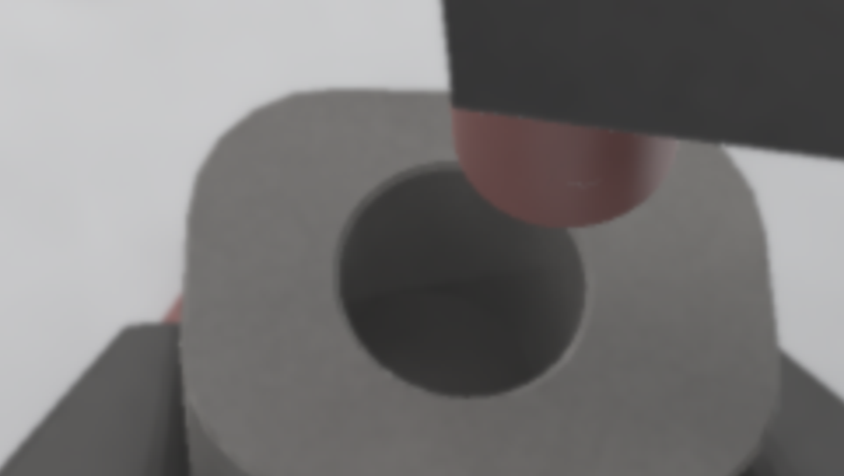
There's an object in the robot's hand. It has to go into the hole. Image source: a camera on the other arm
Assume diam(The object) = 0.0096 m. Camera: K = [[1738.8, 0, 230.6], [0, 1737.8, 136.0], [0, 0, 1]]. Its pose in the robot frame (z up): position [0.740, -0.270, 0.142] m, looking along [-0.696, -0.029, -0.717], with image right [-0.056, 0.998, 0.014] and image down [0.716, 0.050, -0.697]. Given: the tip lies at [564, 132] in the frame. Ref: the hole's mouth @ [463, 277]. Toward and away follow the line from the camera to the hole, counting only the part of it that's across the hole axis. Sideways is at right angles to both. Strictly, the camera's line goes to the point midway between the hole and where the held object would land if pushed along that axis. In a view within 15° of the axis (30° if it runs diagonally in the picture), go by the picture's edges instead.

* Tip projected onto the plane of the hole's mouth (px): [520, 253]

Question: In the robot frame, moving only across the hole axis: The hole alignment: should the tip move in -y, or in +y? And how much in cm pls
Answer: -y, 0.29 cm
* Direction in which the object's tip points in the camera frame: [0.14, 0.47, 0.87]

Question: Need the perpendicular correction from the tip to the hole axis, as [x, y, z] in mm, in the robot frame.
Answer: [1.4, -2.9, -0.4]

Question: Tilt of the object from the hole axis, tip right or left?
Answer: Right

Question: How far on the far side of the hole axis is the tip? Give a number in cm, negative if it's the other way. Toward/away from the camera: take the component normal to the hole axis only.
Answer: 0.22

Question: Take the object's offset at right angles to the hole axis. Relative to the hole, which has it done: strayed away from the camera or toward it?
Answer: away
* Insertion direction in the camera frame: [0.00, 0.46, 0.89]
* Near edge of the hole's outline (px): [425, 387]

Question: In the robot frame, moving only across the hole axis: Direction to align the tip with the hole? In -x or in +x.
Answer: +x
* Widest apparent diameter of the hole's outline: 250 px
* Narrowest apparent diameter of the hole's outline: 225 px

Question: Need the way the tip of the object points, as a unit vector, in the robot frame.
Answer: [-0.28, 0.14, -0.95]

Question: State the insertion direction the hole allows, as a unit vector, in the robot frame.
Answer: [-0.29, 0.00, -0.96]
